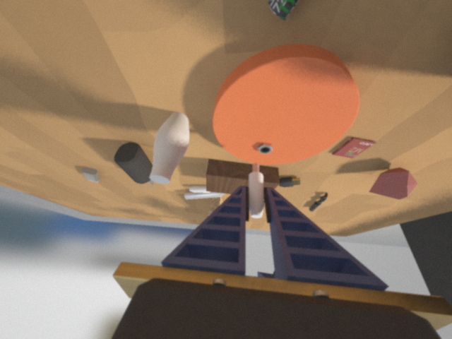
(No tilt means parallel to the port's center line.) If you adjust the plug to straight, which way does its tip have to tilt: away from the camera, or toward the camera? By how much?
Toward the camera, 3 degrees

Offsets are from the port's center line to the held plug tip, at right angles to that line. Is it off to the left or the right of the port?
left

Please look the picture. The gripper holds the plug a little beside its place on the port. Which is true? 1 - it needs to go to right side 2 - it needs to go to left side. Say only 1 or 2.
1
